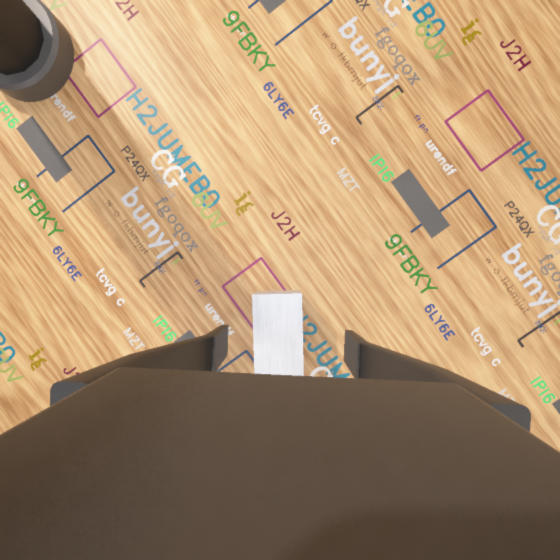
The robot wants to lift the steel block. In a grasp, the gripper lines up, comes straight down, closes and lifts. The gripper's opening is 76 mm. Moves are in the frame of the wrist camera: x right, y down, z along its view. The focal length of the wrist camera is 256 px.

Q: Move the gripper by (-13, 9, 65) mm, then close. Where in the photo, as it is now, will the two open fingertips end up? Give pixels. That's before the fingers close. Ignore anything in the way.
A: (227, 333) and (311, 336)

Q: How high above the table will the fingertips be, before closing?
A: 22 mm

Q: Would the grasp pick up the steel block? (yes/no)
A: yes

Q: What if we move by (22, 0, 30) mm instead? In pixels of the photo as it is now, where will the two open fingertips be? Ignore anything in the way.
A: (264, 331) and (363, 335)

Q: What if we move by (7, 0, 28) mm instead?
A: (244, 331) and (344, 335)

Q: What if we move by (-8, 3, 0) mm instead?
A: (215, 345) and (331, 350)

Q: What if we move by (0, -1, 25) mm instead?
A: (234, 330) and (335, 335)

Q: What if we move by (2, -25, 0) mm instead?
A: (230, 302) and (346, 307)

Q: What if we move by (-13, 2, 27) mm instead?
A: (218, 334) and (317, 339)
